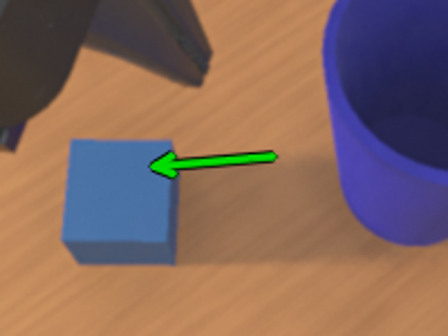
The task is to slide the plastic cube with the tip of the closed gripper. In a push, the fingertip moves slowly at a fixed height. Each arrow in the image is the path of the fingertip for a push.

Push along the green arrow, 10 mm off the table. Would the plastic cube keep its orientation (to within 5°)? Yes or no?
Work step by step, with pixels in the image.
The push goes from (272, 156) to (154, 166).
In the image, it goes mostly left.
The center of mass is at (124, 203). Projected to the push's height, it's at (126, 209).
The push's line passes above the center of mass.
Pushing left, above the center of mass, turns it counterclockwise.
Answer: No
